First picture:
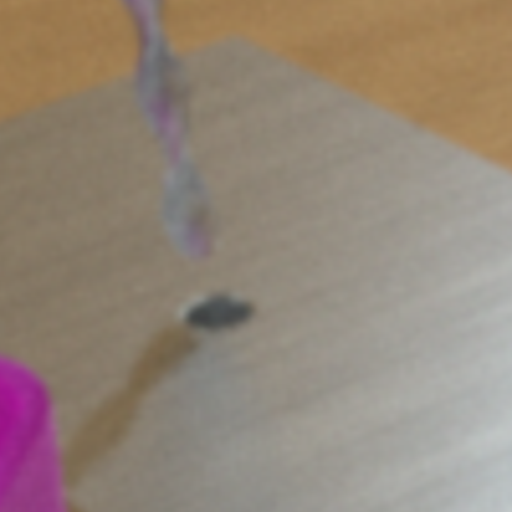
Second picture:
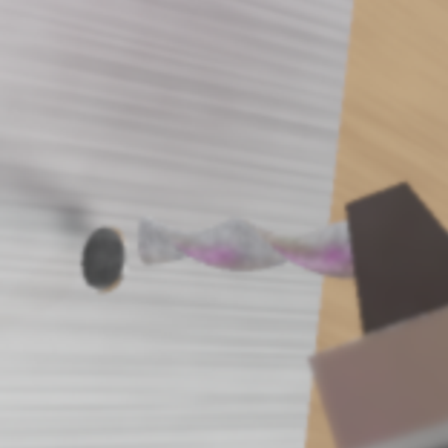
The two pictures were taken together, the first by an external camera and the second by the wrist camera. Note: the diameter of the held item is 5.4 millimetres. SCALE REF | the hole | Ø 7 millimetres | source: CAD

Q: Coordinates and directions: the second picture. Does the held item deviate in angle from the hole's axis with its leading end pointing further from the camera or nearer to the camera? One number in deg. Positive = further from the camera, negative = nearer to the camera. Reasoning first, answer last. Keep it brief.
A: If it were straight, the held item would be seen about 47° from end-on
It's seen about 44° from end-on
Its rear end leans 47 - 44 = 3° nearer to the camera, so its leading end points further from the camera
Answer: +3
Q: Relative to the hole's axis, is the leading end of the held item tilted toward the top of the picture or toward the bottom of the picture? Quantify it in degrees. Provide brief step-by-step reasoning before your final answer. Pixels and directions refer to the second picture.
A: Leading end at (145, 240)
20 mm back along its center line: (289, 247)
If it were straight, that would be at (292, 273)
The difference has a component of 24.7 px toward the top of the picture
At about 10.38 px/mm, that's 24.7 / 10.38 = 2.4 mm
Its rear end leans asin(2.4 / 20) = 7° that way, so its leading end points toward the bottom of the picture
Answer: down, 7°
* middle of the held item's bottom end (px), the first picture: (196, 252)
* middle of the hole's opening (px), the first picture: (217, 311)
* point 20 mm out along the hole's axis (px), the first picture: (199, 133)
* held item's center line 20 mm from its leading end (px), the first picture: (157, 70)
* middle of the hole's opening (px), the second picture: (105, 259)
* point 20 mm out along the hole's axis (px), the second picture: (243, 293)
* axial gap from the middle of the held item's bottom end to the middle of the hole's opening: 5.6 mm
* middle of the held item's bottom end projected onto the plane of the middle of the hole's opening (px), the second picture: (110, 232)
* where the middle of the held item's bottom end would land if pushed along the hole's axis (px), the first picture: (202, 300)
